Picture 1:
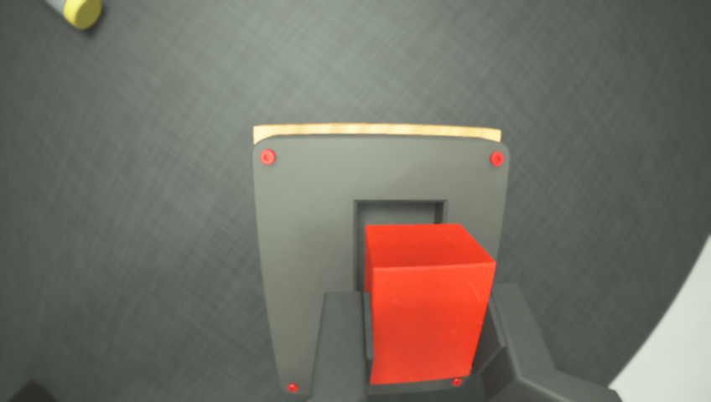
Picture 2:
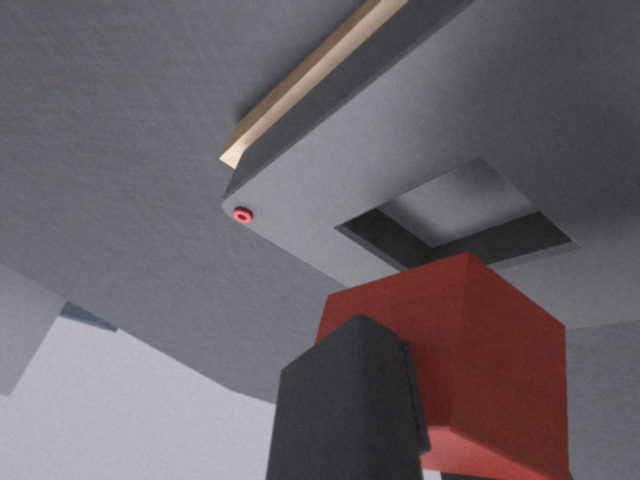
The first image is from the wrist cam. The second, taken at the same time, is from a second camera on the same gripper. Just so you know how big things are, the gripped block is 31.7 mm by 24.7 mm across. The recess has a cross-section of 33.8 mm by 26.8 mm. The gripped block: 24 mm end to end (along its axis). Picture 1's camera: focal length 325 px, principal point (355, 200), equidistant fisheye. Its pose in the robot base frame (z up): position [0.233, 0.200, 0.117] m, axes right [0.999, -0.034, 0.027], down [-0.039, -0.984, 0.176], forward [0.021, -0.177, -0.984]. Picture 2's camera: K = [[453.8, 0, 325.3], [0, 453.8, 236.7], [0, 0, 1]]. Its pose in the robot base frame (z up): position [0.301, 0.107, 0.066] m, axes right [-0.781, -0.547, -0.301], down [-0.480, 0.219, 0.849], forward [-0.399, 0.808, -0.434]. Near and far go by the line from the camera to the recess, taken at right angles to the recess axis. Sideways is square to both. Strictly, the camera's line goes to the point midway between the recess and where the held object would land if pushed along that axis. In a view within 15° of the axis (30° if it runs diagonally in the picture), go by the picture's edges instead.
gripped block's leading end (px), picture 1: (409, 278)
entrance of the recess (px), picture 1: (399, 254)
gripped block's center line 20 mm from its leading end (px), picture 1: (425, 321)
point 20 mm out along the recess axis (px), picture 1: (410, 287)
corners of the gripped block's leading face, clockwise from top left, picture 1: (365, 224), (458, 223), (444, 321), (363, 325)
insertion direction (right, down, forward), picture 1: [-0.03, -0.27, 0.96]
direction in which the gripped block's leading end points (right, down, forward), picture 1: [-0.03, -0.27, 0.96]
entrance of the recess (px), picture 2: (447, 236)
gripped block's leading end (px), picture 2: (436, 307)
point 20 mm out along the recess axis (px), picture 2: (435, 334)
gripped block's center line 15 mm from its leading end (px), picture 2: (425, 393)
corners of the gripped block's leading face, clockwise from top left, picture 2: (328, 293), (468, 248), (565, 323), (416, 345)
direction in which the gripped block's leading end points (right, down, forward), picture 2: [0.25, -0.82, 0.51]
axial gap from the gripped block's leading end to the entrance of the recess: 15.2 mm
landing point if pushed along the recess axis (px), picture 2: (445, 235)
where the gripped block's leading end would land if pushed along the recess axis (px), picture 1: (400, 254)
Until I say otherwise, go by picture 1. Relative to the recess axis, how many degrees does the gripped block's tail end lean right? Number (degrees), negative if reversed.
0
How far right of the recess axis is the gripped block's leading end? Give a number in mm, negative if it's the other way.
0.5
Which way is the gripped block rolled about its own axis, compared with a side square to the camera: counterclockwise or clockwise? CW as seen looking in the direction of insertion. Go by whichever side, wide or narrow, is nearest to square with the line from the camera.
clockwise
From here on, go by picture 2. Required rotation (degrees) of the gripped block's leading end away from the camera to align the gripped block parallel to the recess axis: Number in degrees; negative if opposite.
0
